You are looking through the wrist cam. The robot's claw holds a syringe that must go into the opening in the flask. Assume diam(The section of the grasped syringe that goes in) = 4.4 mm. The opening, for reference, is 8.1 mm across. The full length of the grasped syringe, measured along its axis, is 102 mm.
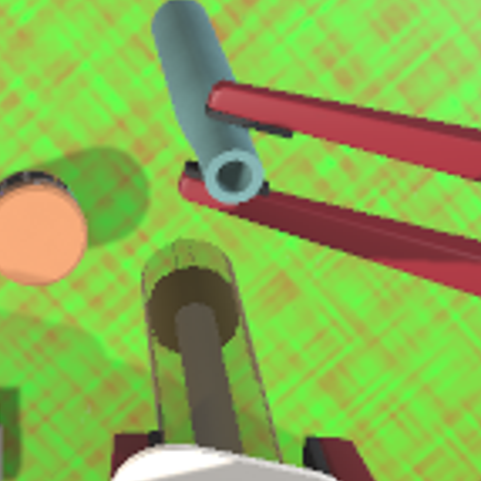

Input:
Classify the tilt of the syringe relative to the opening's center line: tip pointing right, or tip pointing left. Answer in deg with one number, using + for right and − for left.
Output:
+1.4
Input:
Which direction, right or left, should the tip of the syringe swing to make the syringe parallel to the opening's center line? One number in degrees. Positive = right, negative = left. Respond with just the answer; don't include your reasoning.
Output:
-1.4
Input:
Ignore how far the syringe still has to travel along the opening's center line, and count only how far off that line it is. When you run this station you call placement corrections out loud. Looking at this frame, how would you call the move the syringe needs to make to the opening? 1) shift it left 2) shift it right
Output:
2
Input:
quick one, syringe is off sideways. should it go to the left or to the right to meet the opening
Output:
to the right
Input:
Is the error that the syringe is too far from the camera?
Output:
Yes
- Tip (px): (180, 244)
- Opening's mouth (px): (234, 177)
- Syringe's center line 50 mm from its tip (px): (205, 377)
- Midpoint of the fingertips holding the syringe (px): (231, 445)
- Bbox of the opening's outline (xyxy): [215, 160, 252, 193]
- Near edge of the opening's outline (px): (230, 161)
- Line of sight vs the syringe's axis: 30.7°
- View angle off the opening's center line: 27.9°
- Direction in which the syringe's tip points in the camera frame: [-0.01, -0.50, 0.87]
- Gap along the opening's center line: 0.2 mm
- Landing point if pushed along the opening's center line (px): (180, 243)
